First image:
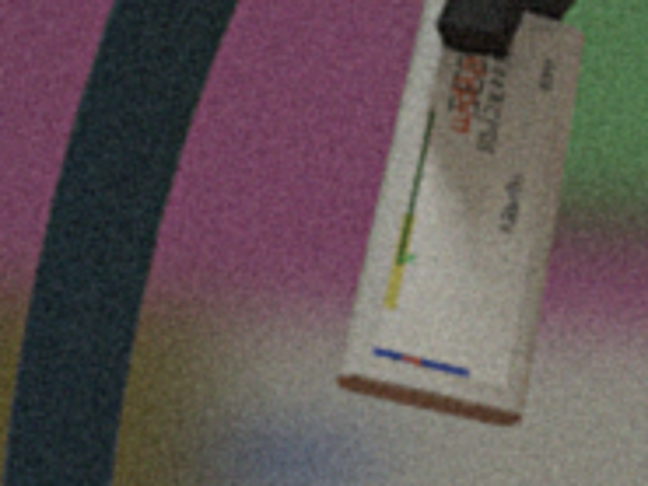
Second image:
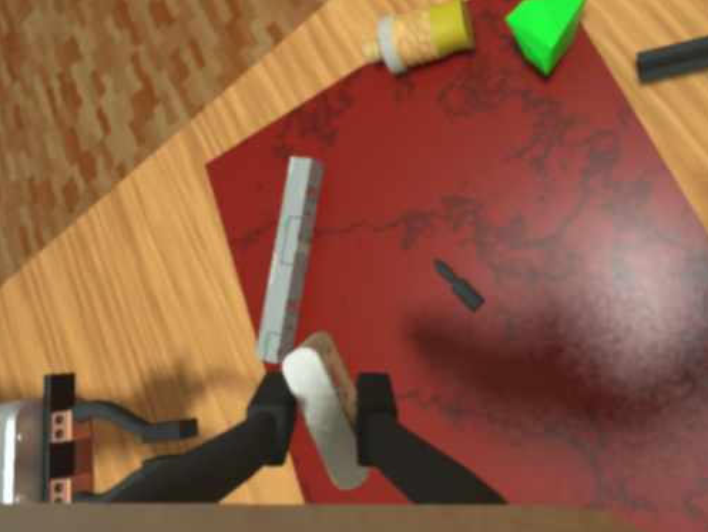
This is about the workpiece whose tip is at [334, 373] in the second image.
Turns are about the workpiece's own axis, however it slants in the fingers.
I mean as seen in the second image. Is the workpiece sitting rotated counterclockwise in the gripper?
yes
